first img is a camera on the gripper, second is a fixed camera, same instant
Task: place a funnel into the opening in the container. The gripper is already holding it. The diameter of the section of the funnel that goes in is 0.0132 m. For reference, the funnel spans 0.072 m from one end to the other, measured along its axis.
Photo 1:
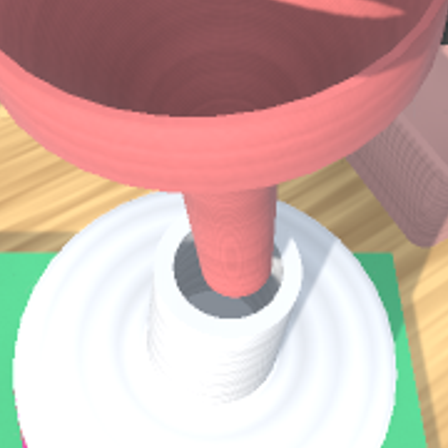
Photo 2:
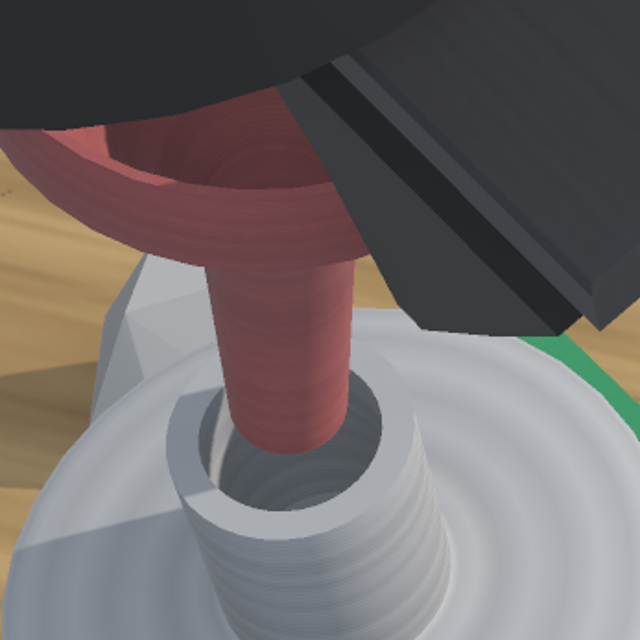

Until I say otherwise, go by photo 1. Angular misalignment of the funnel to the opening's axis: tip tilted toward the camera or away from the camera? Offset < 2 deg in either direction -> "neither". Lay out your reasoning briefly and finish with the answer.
Tip at (236, 263)
50 mm back along its center line: (219, 60)
If it were straight, that would be at (287, 38)
The difference has a component of 32.7 px toward the camera
At about 6.86 px/mm, that's 32.7 / 6.86 = 4.8 mm
Its upper end leans asin(4.8 / 50) = 6° that way, so its tip points away from the camera
So: away
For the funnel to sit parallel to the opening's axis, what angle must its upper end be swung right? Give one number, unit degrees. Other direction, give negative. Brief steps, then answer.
Tip at (236, 263)
50 mm back along its center line: (219, 60)
If it were straight, that would be at (287, 38)
The difference has a component of 61.1 px left
At about 9.27 px/mm, that's 61.1 / 9.27 = 6.6 mm
Its upper end leans asin(6.6 / 50) = 8° that way, so its tip points right
So: 8
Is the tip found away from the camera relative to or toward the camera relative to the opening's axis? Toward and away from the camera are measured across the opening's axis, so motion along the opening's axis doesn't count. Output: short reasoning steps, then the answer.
Photo 1: tip at (236, 263), opening at (228, 266)
Photo 2: tip at (288, 402), opening at (290, 432)
Let g be the gap along the axis, d the offset away from photo 1's camera, and s the offset to the right in photo 1
s ≈ 1.1 mm
In photo 1 it looks 0.7 mm out along the axis: 0.48 g + 0.88 d - 0.01 s = 0.7
In photo 2 it looks 2.6 mm out along the axis: 0.56 g - 0.12 d + 0.82 s = 2.6
Solving: g = 2.9 mm, d = -0.8 mm
So: toward
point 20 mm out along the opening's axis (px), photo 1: (244, 194)
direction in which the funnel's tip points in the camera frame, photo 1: [-0.02, 0.63, 0.77]
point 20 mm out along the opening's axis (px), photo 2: (250, 309)
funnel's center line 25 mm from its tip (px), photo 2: (279, 262)
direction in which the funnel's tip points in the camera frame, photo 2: [-0.12, 0.47, 0.87]
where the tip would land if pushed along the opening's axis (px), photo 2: (293, 420)
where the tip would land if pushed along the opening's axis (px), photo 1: (234, 272)
